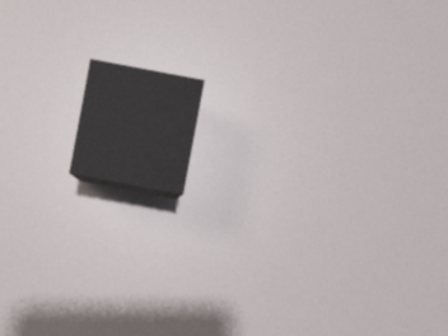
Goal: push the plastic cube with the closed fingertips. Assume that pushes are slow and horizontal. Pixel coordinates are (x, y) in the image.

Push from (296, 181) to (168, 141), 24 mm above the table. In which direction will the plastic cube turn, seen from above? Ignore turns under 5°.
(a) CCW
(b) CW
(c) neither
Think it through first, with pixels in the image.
In the image, it goes mostly left.
The center of mass is at (137, 134).
The push's line passes through the center of mass.
Pushing left, through the center of mass, slides it with almost no turn.
Answer: c
